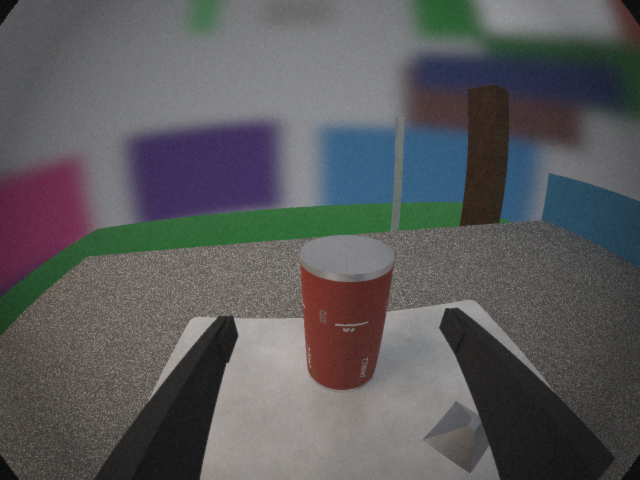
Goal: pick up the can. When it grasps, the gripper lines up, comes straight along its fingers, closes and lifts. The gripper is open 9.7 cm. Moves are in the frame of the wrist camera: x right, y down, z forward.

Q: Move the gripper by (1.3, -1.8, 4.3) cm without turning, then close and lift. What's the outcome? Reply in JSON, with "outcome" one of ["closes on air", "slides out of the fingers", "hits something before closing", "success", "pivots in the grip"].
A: {"outcome": "slides out of the fingers"}
